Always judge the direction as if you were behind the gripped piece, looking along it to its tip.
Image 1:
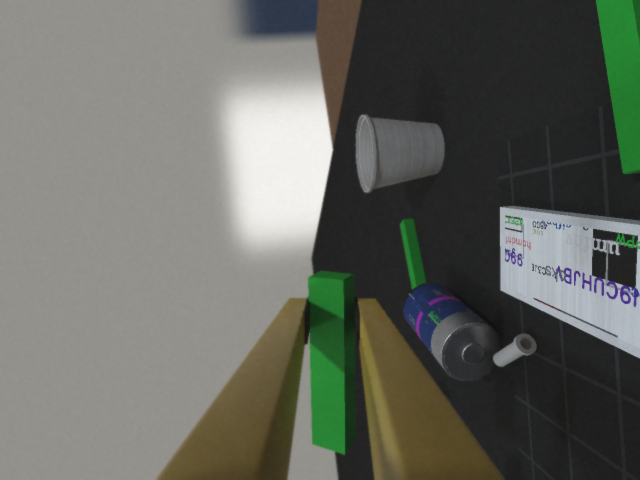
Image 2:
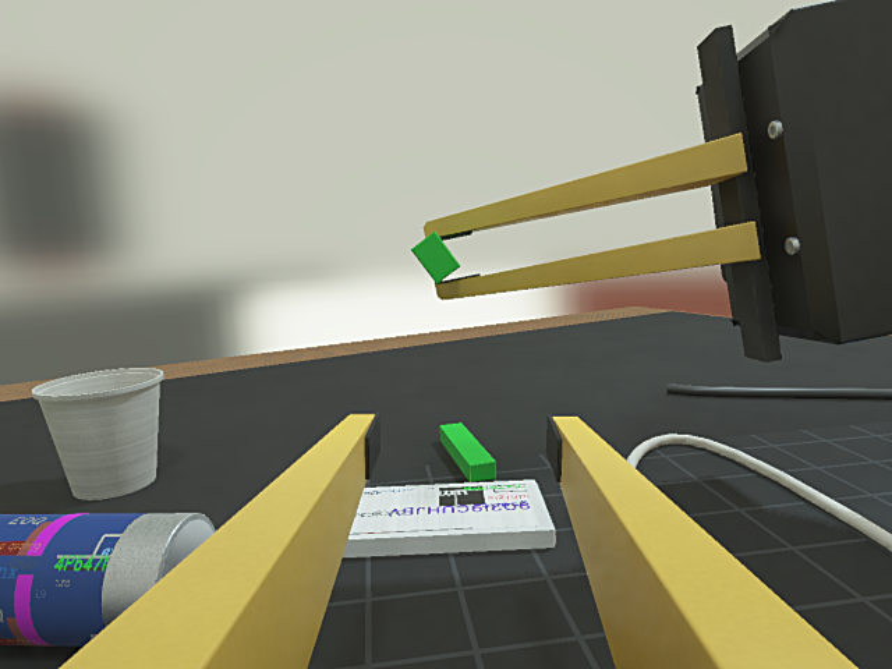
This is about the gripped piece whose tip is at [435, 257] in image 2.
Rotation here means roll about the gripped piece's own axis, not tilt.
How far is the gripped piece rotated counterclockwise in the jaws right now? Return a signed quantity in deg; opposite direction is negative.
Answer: -25
